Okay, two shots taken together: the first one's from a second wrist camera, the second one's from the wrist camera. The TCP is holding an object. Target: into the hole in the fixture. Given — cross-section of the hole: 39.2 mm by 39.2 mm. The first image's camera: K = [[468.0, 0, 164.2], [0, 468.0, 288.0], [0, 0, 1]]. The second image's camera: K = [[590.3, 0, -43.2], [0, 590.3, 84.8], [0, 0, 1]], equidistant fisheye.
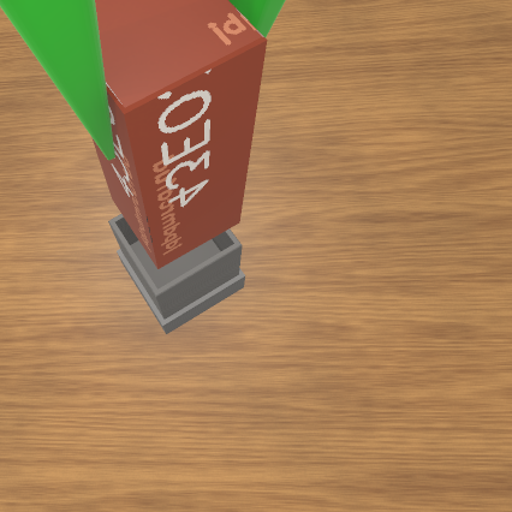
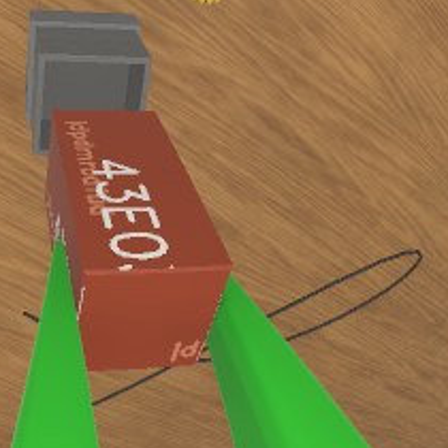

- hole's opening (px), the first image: (173, 232)
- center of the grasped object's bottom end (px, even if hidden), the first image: (174, 211)
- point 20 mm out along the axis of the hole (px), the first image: (168, 209)
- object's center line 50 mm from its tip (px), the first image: (165, 123)
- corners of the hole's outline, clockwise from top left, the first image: (114, 222), (187, 180), (234, 243), (157, 289)
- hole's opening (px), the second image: (91, 108)
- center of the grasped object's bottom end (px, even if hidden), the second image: (98, 154)
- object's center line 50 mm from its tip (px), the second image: (124, 242)
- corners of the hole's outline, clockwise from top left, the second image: (44, 60), (145, 64), (133, 153), (38, 150)
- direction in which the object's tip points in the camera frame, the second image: [0.05, -0.40, 0.91]
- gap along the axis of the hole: 26.3 mm
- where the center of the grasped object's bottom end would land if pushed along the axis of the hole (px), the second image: (90, 121)
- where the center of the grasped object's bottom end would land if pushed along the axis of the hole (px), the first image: (179, 241)
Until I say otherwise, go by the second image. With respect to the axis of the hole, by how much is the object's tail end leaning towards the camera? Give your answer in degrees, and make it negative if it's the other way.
-0.7
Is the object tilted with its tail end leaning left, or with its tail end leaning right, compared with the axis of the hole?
right
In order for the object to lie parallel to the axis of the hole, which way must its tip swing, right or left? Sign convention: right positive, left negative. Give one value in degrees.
1.9
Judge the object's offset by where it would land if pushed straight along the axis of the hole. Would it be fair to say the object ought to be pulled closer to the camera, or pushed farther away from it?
pulled
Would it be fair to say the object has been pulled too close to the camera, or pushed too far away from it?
pushed
